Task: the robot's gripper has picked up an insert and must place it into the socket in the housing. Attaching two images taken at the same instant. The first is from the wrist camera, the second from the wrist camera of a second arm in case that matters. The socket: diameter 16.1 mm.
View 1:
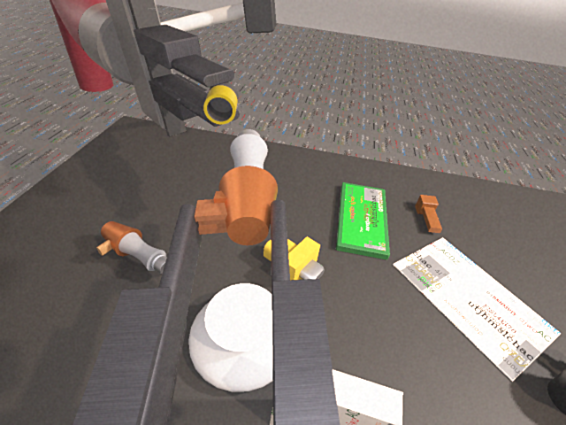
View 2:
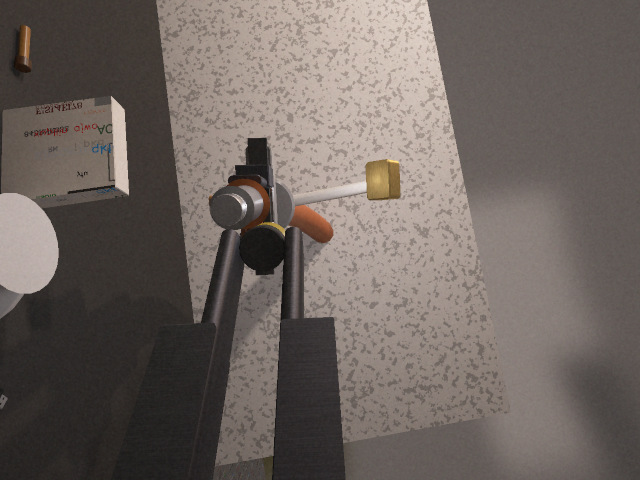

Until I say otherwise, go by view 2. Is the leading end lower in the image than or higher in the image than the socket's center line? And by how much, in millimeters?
15.8 mm higher

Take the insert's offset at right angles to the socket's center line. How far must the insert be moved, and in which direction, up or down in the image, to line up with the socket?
15.8 mm down

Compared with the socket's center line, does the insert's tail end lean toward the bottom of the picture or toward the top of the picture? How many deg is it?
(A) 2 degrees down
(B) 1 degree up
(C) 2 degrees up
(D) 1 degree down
C

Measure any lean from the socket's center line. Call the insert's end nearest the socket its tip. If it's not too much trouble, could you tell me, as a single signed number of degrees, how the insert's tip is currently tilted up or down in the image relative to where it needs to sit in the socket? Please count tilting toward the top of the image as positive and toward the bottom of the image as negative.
-2°

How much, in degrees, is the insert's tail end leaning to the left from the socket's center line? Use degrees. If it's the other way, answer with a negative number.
1

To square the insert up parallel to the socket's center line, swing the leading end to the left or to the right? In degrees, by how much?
1 degree left
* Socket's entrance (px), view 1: (219,109)
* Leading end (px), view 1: (249,139)
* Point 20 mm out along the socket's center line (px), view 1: (216,124)
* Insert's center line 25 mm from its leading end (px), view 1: (248,159)
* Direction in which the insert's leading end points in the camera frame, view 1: [-0.09, -0.67, 0.74]
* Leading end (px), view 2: (226,210)
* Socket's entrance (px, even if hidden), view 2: (269,242)
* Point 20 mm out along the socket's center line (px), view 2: (273,237)
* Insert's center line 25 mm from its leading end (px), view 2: (235,207)
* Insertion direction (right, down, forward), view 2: [0.04, 0.12, -0.99]
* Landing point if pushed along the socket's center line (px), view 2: (225,210)
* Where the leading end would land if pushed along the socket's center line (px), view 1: (249,137)
